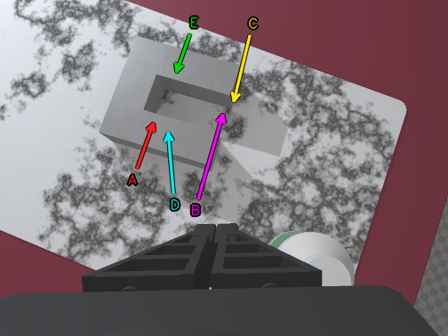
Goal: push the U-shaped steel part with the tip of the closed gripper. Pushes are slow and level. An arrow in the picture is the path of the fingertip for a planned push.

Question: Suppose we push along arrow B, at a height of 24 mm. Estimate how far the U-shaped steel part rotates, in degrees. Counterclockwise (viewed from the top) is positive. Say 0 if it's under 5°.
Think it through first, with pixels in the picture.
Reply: The push goes from [198, 198] to [222, 115].
In the picture, it goes mostly up.
The center of mass is at [169, 103].
The push's line passes right of the center of mass.
Pushing up, right of the center of mass, turns it counterclockwise.
Answer: 34
